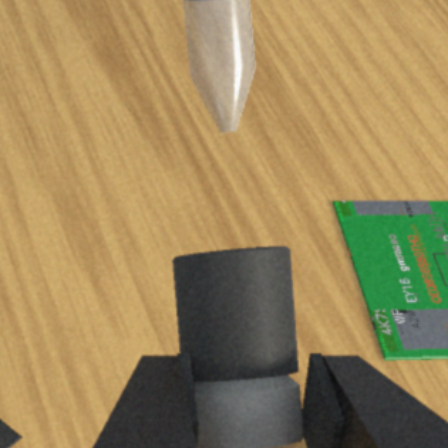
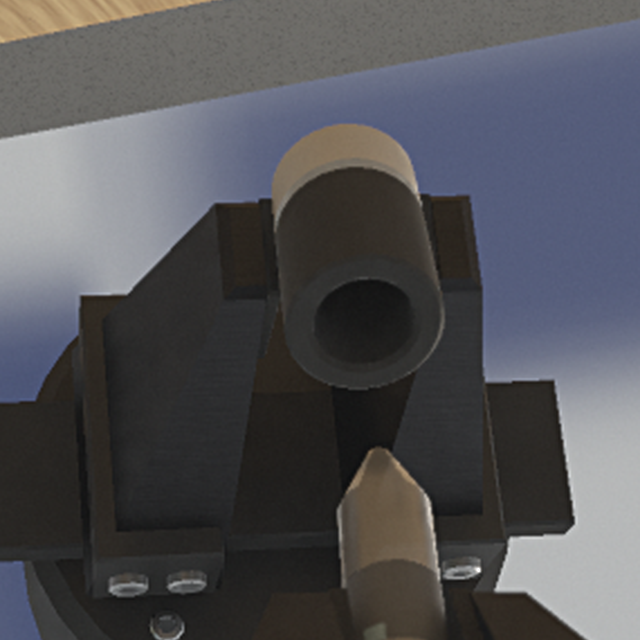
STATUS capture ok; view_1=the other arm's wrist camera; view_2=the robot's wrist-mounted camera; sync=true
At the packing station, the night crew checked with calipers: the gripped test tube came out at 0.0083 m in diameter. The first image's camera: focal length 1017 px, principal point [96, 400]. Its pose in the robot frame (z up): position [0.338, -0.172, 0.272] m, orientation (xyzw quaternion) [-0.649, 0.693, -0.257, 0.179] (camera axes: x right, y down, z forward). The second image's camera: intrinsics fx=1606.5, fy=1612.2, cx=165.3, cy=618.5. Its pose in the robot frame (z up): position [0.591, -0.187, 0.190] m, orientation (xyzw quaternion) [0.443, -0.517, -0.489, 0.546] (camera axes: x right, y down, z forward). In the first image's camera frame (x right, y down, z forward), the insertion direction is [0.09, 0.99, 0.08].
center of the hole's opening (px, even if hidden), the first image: [230, 252]
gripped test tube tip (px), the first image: [228, 132]
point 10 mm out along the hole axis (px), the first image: [224, 176]
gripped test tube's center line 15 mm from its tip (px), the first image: [217, 11]
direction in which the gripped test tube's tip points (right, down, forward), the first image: [0.11, 0.98, 0.14]
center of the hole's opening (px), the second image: [364, 325]
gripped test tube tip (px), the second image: [378, 456]
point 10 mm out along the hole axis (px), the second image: [374, 387]
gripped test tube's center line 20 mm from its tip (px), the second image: [394, 615]
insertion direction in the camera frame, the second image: [-0.01, -0.70, 0.71]
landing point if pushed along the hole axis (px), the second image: [363, 360]
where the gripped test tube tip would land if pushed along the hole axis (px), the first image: [237, 249]
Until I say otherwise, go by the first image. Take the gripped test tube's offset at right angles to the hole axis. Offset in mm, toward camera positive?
4.0 mm
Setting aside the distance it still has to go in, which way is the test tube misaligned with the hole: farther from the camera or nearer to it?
Nearer
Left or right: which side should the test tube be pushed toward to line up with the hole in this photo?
left
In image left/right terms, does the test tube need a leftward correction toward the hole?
Yes
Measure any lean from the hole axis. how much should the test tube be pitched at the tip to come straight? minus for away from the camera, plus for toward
+3°
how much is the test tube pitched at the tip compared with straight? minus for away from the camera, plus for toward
-3°
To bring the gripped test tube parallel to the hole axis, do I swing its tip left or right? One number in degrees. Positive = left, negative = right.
1
